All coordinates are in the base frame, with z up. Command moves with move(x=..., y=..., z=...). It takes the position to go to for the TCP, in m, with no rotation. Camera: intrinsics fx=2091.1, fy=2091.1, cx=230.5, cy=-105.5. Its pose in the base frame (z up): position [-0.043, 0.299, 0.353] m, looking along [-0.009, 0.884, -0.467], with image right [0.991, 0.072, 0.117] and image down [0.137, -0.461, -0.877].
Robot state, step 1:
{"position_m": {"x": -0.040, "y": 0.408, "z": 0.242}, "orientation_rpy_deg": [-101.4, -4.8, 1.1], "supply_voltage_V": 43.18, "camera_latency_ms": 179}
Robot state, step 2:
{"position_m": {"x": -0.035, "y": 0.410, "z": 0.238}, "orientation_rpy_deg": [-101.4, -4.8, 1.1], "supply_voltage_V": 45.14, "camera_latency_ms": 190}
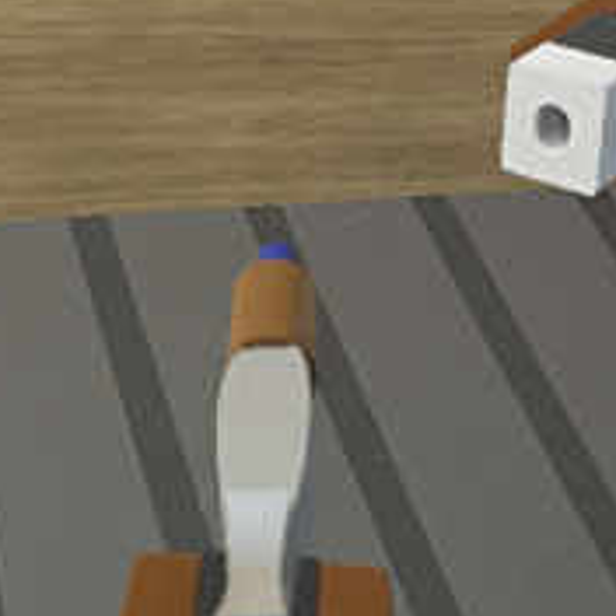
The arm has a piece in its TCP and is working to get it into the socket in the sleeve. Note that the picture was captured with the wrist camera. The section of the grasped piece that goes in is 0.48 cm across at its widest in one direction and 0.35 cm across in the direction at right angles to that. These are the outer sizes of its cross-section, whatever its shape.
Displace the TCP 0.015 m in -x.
move(x=-0.050, y=0.410, z=0.238)

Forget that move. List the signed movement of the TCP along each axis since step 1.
{"x": 0.005, "y": 0.002, "z": -0.004}

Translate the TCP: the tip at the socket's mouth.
move(x=-0.005, y=0.447, z=0.234)
